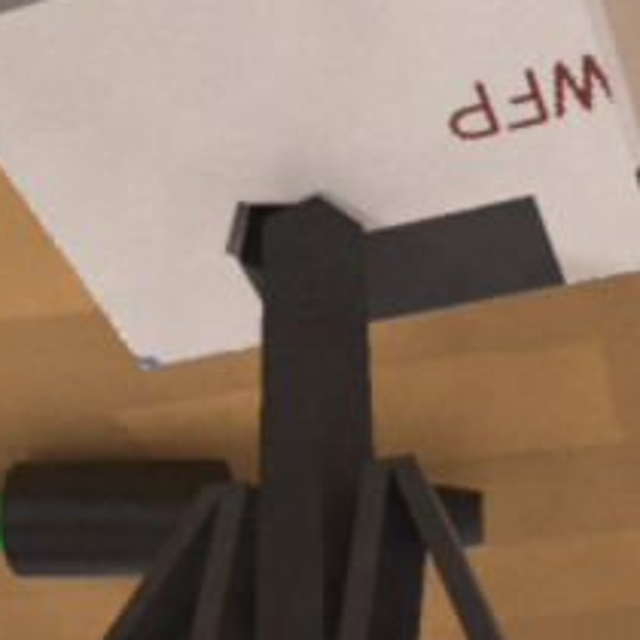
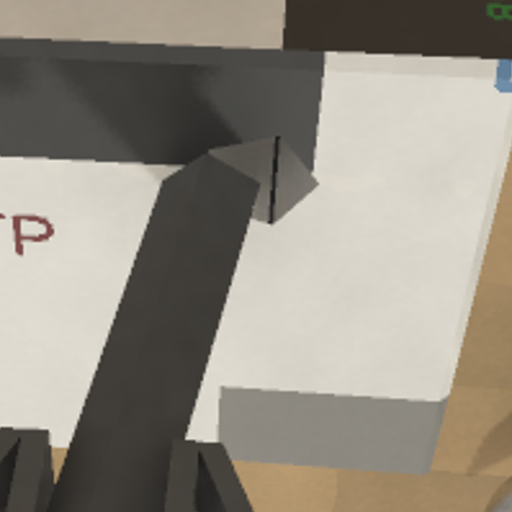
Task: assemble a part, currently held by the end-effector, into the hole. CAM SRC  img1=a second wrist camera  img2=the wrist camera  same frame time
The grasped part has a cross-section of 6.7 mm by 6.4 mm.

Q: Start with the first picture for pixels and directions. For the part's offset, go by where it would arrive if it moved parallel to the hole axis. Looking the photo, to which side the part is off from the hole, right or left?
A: Right
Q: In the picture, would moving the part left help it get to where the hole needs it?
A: Yes
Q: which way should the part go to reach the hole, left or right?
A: left
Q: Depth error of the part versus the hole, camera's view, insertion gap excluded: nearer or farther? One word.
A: nearer
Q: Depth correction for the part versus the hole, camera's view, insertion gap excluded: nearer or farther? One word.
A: farther
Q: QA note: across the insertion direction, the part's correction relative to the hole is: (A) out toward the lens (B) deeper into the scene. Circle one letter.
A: B
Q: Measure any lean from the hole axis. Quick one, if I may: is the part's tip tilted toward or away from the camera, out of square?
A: Away
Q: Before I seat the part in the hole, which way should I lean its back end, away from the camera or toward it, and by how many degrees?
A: Away from the camera, by 4 degrees.
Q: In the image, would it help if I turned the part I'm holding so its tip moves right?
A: Yes
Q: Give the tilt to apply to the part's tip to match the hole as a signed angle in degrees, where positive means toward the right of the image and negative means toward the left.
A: +7°
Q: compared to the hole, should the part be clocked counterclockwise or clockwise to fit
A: clockwise
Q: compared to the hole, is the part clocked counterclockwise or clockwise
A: counterclockwise
